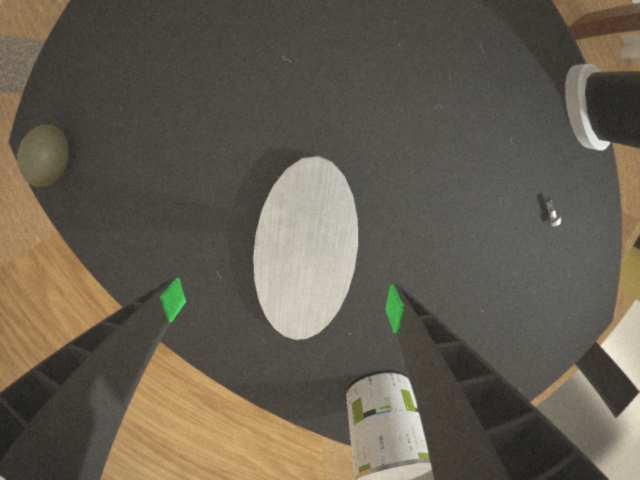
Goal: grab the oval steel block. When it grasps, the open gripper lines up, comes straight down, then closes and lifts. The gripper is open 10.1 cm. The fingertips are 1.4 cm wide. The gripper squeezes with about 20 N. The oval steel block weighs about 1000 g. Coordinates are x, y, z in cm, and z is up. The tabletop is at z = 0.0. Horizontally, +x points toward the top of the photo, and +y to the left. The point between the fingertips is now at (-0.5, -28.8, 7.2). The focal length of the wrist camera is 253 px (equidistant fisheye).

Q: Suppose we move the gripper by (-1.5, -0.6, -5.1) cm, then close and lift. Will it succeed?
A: No

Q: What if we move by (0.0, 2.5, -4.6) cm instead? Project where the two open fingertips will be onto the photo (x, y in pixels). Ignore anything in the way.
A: (181, 251) and (330, 256)

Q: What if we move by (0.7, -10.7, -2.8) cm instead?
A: (387, 254) and (517, 254)
